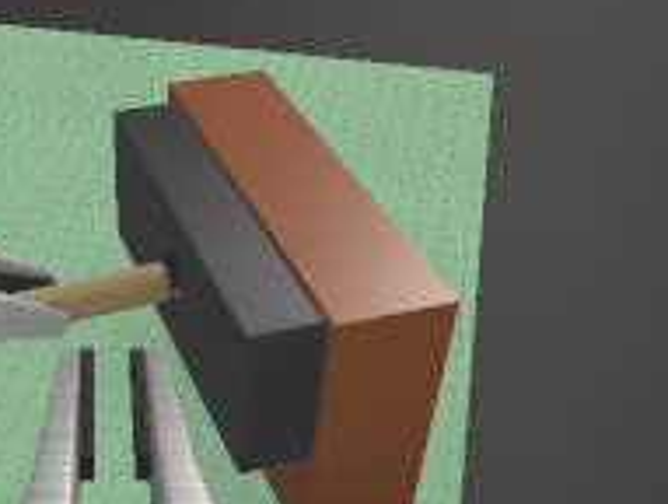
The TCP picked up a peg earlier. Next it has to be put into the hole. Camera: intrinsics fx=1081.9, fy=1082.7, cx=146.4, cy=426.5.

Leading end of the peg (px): (162, 281)
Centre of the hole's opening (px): (174, 274)
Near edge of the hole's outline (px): (181, 273)
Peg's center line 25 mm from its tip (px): (67, 302)
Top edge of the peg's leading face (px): (158, 262)
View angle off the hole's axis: 75.6 degrees
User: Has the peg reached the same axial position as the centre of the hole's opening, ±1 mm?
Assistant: Yes
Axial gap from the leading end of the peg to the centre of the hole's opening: 0.0004 m
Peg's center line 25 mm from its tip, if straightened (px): (65, 299)
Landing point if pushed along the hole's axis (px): (163, 281)
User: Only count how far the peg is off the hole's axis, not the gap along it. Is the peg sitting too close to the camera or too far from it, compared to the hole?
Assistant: Too far
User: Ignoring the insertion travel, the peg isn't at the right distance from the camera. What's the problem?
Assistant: It's too far from the camera.
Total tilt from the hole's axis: 3.1 degrees
